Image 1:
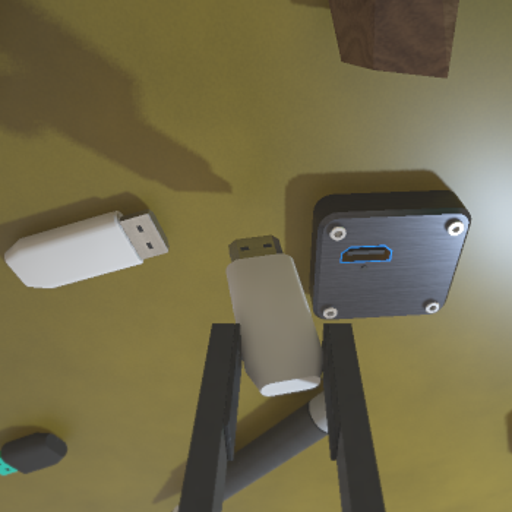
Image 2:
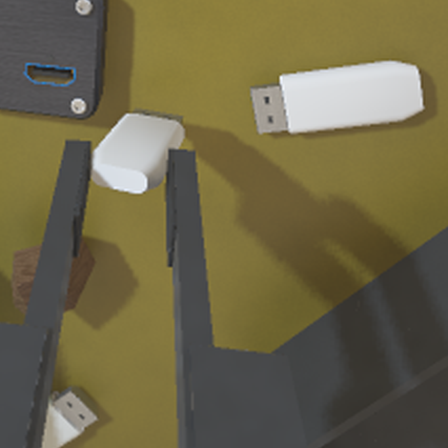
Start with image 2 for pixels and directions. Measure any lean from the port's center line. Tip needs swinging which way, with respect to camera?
Toward the camera.

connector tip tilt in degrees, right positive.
10

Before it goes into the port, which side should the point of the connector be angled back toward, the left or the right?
It should be angled back toward the left.

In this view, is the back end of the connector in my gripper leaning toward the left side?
Yes

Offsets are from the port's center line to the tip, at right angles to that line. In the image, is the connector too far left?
No

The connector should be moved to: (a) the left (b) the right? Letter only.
a

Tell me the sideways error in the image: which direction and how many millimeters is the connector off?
Right, 34 mm
